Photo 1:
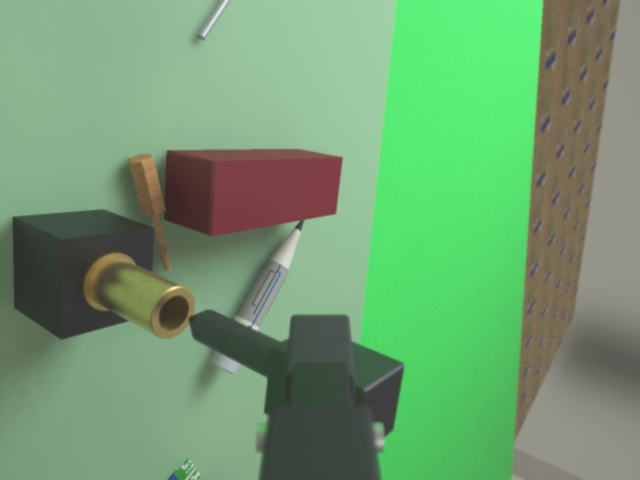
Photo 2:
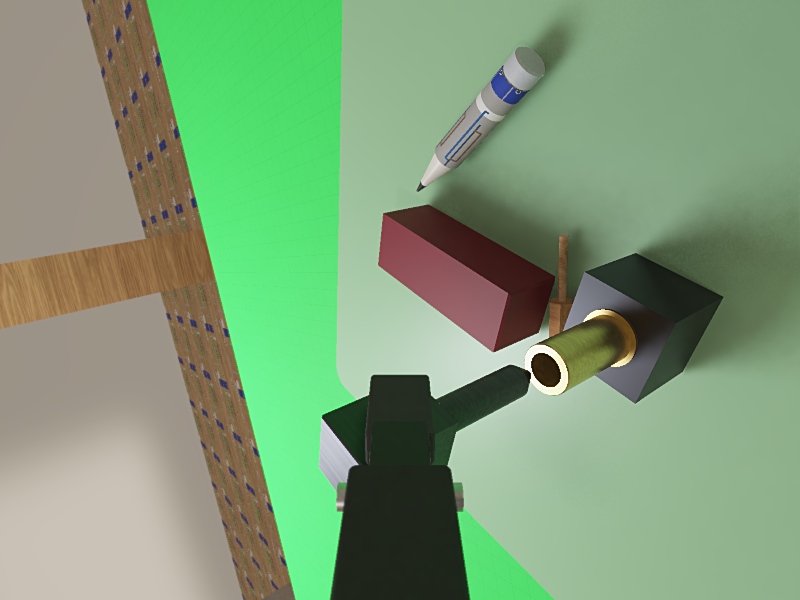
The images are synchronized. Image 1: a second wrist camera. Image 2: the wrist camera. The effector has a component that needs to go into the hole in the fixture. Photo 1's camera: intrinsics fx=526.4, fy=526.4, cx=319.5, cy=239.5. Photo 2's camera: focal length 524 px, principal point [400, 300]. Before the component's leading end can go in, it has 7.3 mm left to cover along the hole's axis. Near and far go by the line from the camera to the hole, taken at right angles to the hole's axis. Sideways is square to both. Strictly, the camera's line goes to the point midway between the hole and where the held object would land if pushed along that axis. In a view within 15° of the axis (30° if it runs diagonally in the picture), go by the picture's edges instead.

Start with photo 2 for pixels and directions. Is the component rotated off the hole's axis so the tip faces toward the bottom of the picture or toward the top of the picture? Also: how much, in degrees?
0 deg

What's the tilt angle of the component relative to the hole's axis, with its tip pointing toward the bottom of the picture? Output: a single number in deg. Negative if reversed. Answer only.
0

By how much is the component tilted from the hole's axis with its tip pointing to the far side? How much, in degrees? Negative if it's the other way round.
0

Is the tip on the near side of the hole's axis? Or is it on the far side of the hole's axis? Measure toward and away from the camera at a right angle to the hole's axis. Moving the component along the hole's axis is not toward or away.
far side

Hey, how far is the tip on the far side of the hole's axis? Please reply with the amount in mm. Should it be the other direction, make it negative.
0.8

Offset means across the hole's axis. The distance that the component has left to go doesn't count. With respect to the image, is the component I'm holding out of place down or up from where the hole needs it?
up

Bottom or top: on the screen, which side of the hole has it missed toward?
top
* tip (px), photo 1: [191, 319]
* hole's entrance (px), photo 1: [174, 313]
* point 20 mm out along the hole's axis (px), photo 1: [213, 332]
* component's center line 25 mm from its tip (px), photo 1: [243, 344]
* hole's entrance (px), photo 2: [545, 370]
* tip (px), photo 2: [528, 374]
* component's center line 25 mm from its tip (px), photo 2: [476, 400]
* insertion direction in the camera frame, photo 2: [0.79, -0.25, 0.56]
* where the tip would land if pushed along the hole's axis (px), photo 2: [542, 367]
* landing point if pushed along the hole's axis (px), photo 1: [177, 312]

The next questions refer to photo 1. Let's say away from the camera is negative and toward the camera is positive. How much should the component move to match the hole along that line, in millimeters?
+1.4 mm

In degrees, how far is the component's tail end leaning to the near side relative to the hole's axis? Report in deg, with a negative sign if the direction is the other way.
0
